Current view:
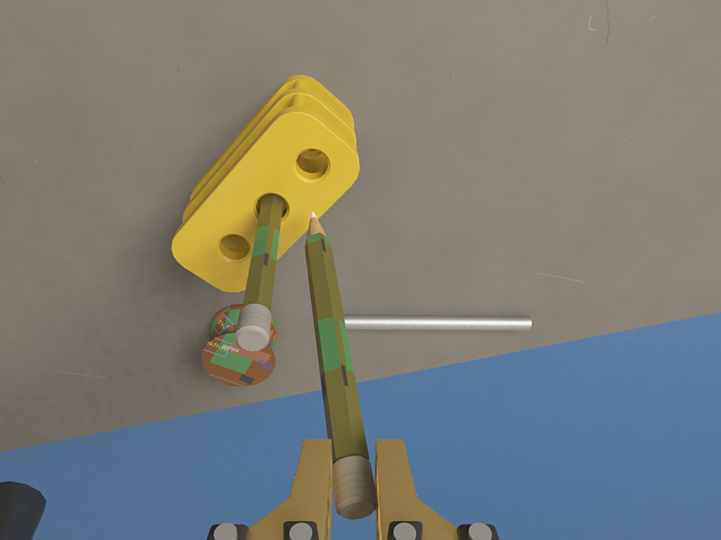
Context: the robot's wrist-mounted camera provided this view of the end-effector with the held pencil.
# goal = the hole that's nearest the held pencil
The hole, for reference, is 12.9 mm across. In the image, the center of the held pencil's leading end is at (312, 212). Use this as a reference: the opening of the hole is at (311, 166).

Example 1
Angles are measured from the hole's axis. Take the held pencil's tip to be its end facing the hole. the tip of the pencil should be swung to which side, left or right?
right
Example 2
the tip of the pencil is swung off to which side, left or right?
left
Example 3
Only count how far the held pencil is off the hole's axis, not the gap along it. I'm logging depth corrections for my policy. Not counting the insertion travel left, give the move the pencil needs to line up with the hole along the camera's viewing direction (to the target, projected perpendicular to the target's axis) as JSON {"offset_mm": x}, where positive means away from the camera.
{"offset_mm": -16.7}
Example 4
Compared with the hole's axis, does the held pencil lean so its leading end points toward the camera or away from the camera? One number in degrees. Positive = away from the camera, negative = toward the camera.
-6
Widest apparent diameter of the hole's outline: 32 px
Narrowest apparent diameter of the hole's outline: 30 px
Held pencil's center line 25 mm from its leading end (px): (318, 251)
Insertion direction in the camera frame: [-0.05, -0.55, 0.83]
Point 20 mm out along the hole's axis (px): (311, 188)
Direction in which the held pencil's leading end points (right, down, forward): [-0.14, -0.63, 0.76]
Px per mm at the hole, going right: 2.5
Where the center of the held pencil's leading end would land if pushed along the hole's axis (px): (312, 203)
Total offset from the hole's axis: 16.7 mm
